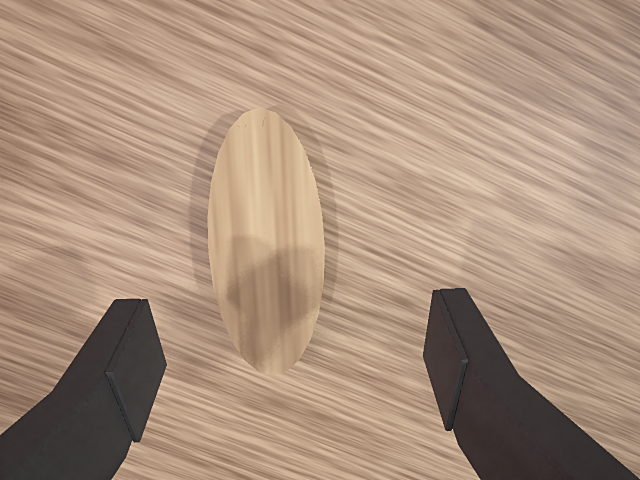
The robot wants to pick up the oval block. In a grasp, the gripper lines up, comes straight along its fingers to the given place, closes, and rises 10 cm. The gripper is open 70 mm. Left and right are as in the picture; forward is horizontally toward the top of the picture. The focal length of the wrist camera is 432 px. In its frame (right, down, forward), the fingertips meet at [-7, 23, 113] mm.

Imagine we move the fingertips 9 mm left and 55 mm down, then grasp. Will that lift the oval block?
Yes.

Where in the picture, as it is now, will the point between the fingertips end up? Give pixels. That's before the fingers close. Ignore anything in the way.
[275, 270]

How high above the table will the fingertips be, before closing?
10 mm

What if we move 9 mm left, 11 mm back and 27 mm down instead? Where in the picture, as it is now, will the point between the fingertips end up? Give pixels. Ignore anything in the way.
[268, 328]

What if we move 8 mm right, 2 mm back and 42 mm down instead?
[319, 285]

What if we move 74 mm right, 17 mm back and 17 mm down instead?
[533, 354]

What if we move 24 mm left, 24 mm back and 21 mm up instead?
[185, 469]
